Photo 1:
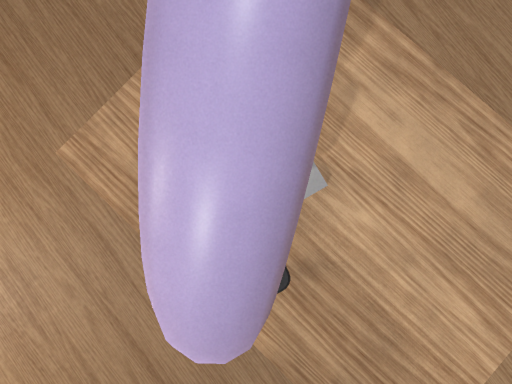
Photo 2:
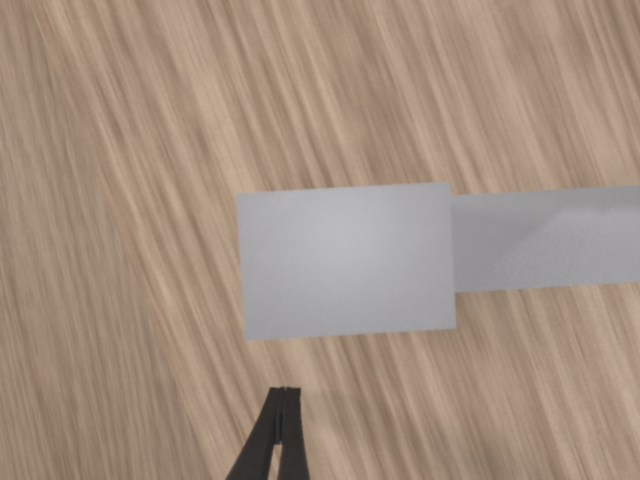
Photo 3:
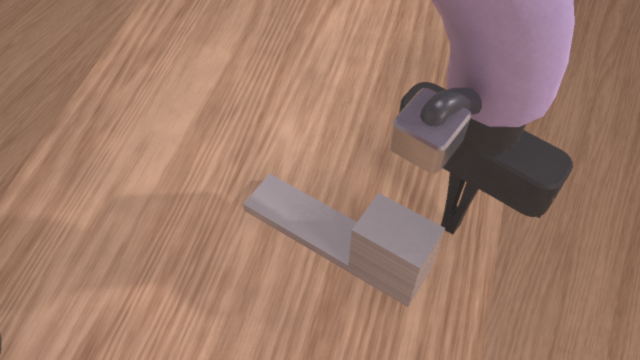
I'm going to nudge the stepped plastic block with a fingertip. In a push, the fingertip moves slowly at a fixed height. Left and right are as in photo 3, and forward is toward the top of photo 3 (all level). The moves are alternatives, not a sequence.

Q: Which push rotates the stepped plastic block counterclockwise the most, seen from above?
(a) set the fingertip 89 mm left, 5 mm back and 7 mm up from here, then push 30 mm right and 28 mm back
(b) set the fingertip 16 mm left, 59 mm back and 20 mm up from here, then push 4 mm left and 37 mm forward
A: (b)
